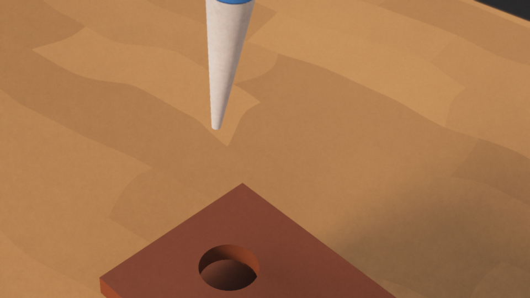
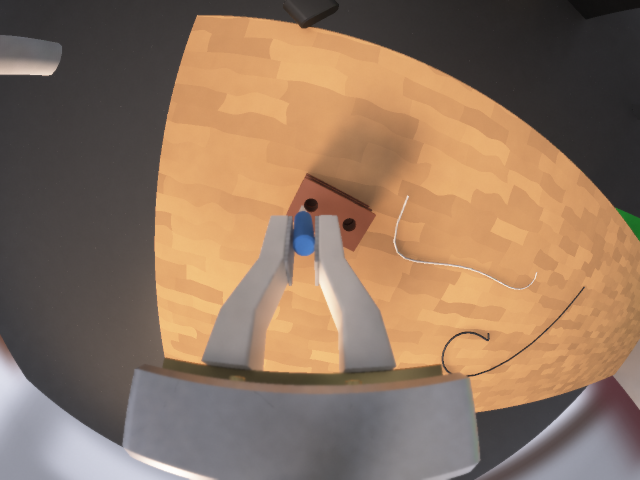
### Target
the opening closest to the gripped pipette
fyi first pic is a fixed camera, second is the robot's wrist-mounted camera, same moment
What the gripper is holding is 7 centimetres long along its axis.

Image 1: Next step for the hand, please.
Tilt the gripped pipette's back end 3.9° left, pivoting on its tip. Move the gripped pipette 2.8 mm right and 7.5 mm to the near side. Then guide it straight in.
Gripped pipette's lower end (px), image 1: (216, 126)
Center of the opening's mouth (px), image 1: (228, 267)
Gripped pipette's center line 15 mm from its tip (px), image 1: (223, 60)
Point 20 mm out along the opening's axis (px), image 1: (231, 192)
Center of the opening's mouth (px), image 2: (311, 205)
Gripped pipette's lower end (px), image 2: (302, 206)
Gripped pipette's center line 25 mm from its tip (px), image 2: (302, 216)
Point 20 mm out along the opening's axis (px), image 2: (310, 211)
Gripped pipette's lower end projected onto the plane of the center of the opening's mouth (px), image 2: (304, 197)
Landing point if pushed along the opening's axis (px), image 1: (214, 237)
